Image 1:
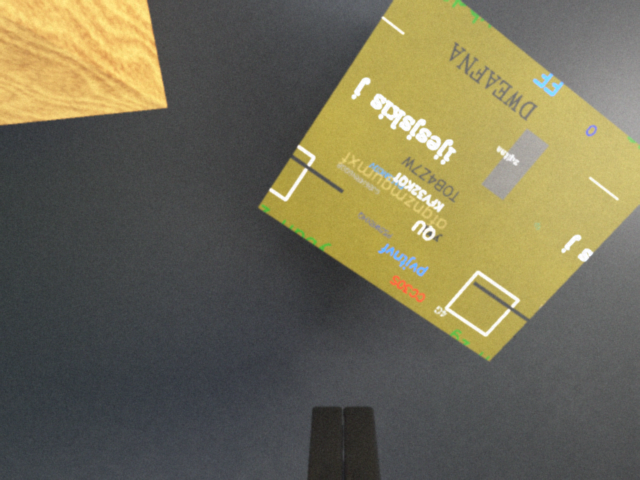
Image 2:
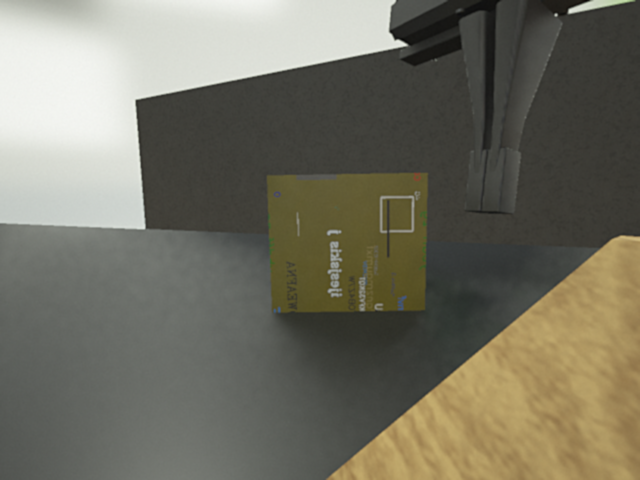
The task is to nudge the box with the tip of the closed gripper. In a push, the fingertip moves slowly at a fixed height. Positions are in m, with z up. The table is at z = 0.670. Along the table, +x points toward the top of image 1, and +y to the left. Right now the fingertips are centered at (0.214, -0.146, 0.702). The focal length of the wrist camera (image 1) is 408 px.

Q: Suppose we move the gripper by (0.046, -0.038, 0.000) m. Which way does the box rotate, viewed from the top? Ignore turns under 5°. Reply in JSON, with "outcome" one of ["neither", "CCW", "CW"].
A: {"outcome": "CCW"}

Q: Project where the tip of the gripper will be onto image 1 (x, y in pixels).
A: (483, 292)
